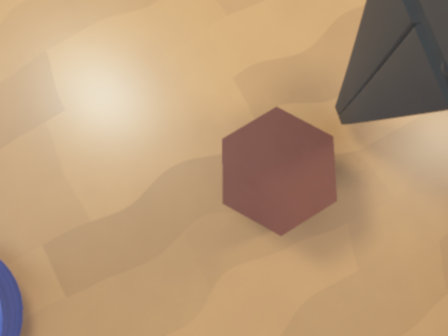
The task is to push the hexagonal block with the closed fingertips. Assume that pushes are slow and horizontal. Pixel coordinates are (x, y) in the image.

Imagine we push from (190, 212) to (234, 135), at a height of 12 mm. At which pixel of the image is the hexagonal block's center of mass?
(276, 173)

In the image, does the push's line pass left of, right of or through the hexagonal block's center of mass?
Left of it

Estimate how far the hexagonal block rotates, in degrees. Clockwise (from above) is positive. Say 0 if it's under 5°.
21
